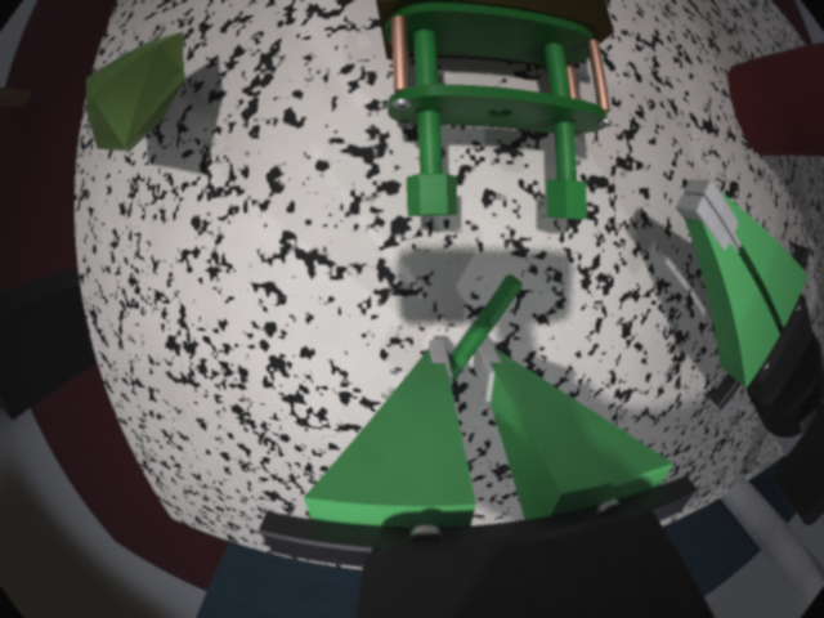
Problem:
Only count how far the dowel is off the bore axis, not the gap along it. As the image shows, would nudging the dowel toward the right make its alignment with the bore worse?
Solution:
Yes
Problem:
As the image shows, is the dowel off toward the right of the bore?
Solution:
Yes
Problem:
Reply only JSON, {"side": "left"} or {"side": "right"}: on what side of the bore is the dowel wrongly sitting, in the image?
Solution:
{"side": "right"}
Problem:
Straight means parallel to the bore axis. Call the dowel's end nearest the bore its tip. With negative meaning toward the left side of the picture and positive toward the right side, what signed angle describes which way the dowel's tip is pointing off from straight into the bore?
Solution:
+32°
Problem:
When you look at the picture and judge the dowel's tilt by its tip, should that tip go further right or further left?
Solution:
The tip should go further left.
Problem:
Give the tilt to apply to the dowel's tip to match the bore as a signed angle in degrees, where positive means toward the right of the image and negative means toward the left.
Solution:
-32°
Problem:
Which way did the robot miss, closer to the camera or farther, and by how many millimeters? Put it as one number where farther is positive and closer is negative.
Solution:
+9.2 mm
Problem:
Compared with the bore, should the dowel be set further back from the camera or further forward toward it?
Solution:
Further forward
